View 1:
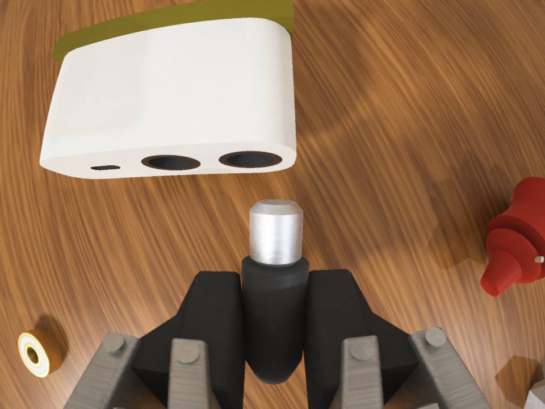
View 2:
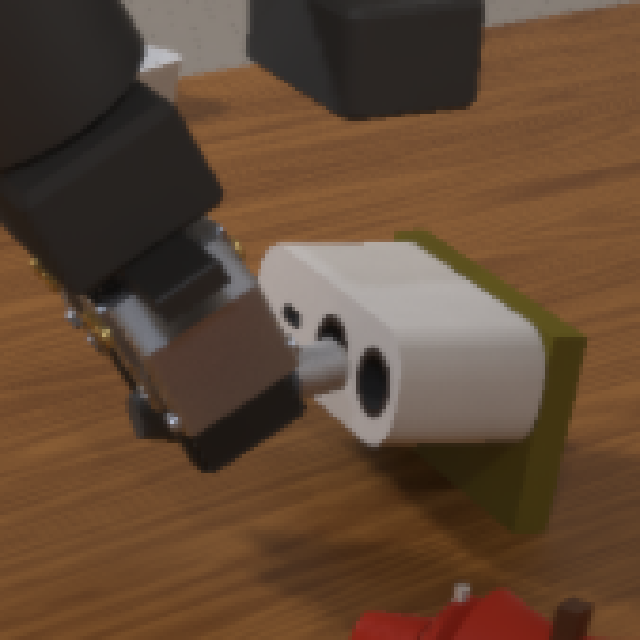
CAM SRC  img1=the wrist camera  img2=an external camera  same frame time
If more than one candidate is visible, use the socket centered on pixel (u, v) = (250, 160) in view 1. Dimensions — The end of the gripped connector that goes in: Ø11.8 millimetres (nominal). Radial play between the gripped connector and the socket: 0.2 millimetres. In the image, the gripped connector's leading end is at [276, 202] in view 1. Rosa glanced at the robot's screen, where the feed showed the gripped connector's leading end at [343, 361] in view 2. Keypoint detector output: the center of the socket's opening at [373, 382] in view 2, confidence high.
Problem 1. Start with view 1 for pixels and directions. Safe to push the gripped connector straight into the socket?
No. Tilt the gripped connector's tail end 16 degrees toward the camera, pivoting on its tip. Shift the gripped connector 6.1 mm left and 8.1 mm away from the camera. Then guide it straight in.
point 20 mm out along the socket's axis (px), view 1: [250, 239]
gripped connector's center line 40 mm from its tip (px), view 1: [273, 350]
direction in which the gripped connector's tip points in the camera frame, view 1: [0.02, -0.99, -0.16]
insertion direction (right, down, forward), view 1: [-0.01, -0.99, 0.11]
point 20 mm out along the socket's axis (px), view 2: [290, 384]
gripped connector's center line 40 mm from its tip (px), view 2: [170, 407]
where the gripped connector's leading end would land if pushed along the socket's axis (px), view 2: [392, 360]
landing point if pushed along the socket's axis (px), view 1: [275, 150]
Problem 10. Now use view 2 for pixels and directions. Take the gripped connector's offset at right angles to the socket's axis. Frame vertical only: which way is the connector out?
Toward the top
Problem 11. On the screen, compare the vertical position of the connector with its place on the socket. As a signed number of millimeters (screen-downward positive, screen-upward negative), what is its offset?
-4.9 mm
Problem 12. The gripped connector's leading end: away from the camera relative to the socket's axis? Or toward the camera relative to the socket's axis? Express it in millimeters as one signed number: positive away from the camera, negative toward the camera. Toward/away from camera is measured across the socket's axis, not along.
-8.9
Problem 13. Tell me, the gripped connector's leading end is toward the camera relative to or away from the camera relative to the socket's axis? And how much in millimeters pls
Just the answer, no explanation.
toward, 8.9 mm
